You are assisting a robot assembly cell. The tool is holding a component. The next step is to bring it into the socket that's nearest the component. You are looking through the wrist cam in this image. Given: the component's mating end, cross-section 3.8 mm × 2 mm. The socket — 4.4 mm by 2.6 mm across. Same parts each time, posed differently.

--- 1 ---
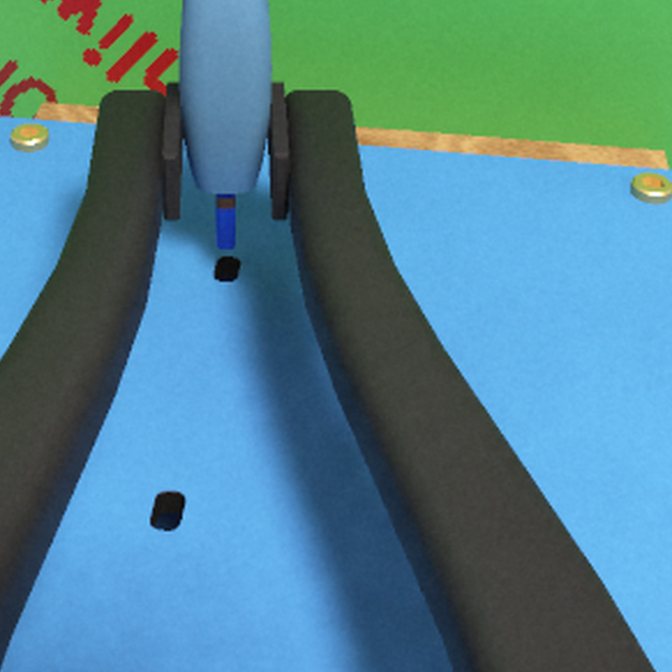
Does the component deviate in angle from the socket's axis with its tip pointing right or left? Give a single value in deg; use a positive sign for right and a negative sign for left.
0
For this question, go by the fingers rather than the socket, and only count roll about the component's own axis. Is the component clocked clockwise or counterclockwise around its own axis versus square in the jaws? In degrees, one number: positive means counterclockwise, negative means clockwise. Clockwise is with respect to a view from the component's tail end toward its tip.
0
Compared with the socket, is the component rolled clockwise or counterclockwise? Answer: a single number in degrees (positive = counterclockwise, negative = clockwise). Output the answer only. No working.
9
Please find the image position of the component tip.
(225, 239)
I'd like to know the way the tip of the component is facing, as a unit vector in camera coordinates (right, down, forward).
[0.00, 0.86, 0.51]

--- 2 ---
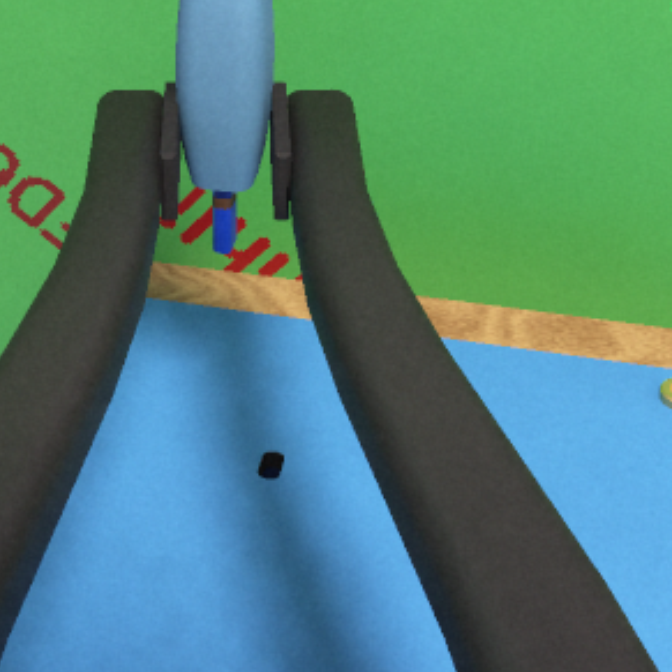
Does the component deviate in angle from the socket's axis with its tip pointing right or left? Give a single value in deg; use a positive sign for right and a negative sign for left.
-2
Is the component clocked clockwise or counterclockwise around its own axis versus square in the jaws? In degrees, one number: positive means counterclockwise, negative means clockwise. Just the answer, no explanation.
-13
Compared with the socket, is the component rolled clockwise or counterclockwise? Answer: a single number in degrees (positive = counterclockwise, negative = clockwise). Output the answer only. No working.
1
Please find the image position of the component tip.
(224, 244)
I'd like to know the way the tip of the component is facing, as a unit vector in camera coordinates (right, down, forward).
[-0.01, 0.91, 0.42]

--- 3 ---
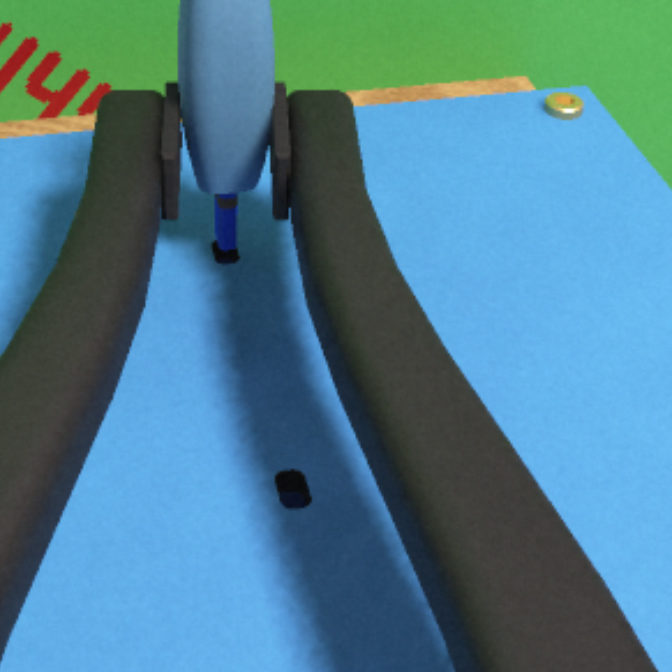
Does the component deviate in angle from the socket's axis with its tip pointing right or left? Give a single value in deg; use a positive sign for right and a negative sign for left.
0
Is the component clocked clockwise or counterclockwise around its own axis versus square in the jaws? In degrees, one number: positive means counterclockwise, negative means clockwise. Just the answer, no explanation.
10
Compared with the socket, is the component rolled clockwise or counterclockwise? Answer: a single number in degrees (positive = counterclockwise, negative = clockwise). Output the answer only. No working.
0
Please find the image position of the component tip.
(226, 240)
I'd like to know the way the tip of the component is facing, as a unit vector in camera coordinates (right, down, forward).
[0.00, 0.86, 0.51]

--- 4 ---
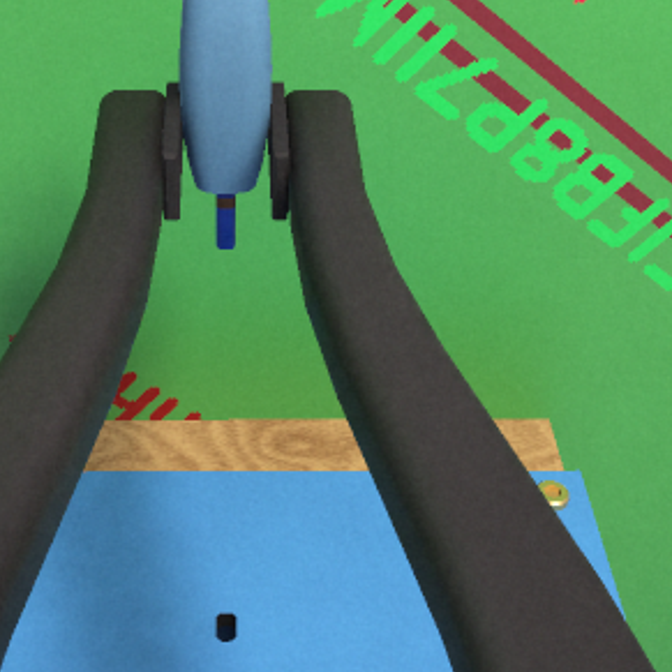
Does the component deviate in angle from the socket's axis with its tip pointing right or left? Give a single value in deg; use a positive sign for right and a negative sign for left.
0
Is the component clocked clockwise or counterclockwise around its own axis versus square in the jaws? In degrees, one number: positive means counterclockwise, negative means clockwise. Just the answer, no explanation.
0
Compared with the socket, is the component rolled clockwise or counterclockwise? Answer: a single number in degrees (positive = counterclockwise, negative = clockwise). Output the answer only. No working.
0
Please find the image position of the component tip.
(225, 239)
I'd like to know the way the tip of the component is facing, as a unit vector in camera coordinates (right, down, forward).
[0.00, 0.86, 0.51]

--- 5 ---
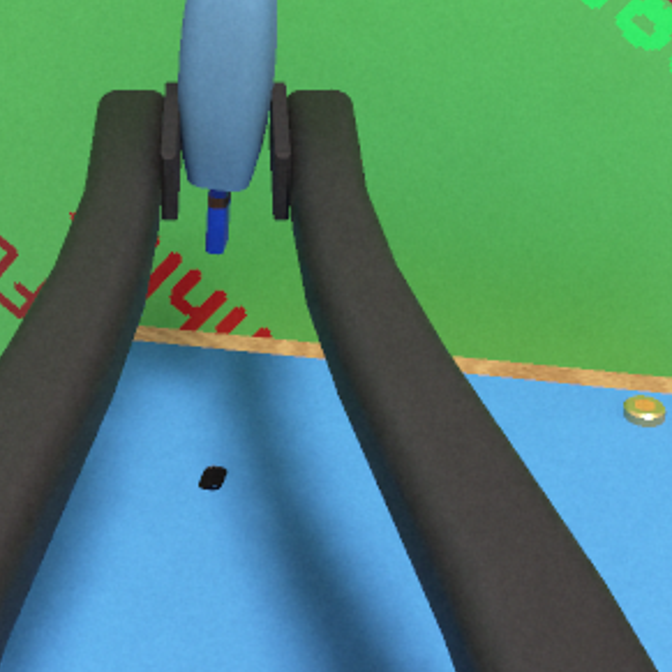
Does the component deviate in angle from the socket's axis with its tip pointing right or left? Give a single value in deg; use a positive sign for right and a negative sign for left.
-5
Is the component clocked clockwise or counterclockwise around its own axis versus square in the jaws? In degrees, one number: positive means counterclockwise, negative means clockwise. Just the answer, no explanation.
-11
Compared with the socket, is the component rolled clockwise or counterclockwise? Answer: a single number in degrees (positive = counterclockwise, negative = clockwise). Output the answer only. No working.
3
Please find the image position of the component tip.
(216, 246)
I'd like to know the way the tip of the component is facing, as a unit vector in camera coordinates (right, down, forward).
[-0.06, 0.92, 0.39]

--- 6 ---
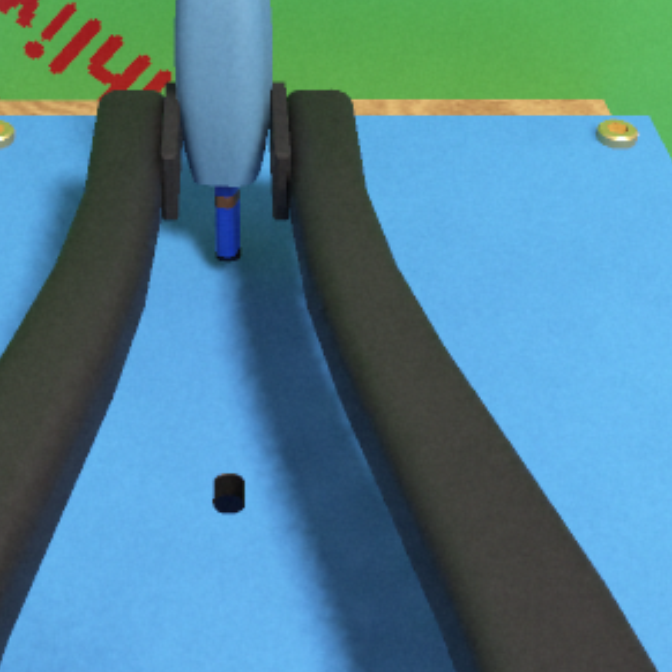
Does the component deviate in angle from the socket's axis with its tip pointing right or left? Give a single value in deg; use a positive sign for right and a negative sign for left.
1
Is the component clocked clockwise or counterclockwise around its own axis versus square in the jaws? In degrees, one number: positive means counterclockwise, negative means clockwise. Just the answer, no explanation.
-13
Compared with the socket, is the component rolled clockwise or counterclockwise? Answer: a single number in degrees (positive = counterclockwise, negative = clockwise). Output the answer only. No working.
-13
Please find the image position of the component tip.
(228, 250)
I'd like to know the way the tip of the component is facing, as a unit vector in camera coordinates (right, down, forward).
[0.02, 0.96, 0.27]

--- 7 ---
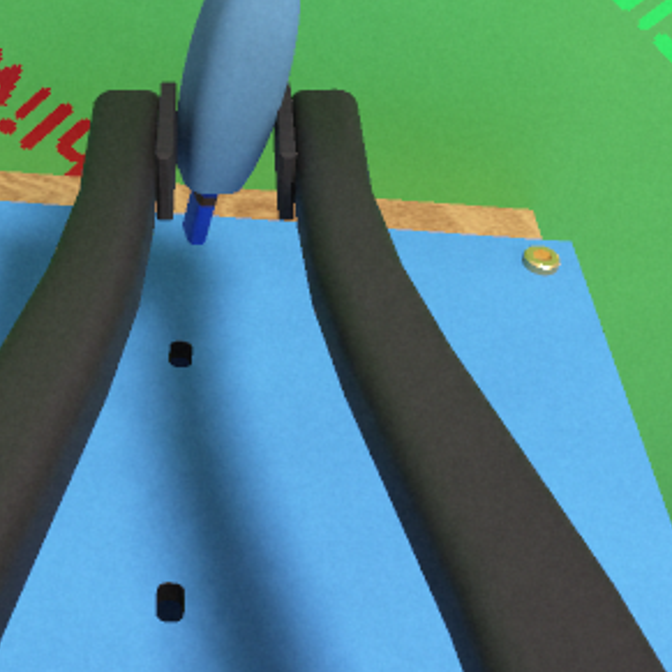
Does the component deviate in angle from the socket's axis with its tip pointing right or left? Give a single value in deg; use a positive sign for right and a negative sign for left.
-7
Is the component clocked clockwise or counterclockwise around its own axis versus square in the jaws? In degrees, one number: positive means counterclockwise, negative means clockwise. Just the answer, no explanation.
16
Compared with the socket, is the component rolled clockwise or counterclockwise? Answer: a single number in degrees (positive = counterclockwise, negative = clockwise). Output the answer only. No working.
16
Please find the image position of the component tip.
(193, 233)
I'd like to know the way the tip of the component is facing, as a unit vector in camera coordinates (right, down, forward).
[-0.21, 0.81, 0.55]

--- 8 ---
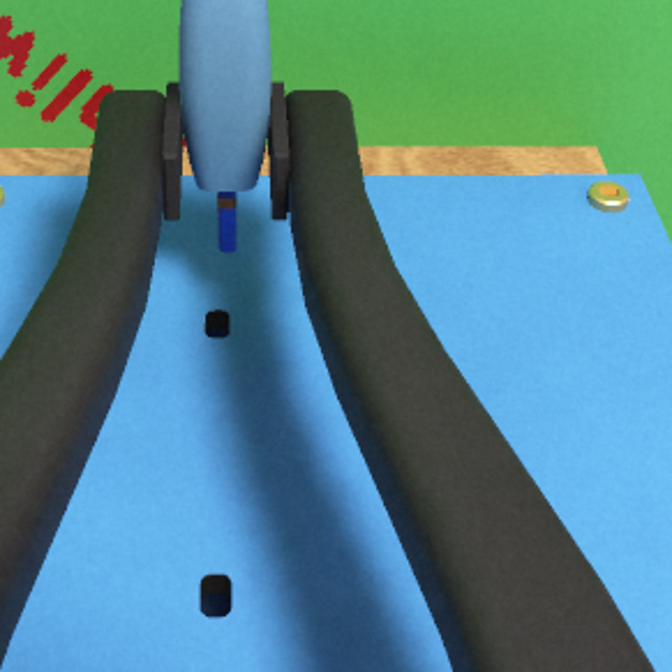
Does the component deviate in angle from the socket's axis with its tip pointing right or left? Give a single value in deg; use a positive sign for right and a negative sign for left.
1
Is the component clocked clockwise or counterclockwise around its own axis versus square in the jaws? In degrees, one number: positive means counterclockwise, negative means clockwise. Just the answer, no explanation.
0
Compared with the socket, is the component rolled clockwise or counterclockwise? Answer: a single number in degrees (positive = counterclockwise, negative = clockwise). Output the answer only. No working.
0
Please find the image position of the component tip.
(227, 243)
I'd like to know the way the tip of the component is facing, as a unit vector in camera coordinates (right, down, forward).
[0.01, 0.89, 0.46]
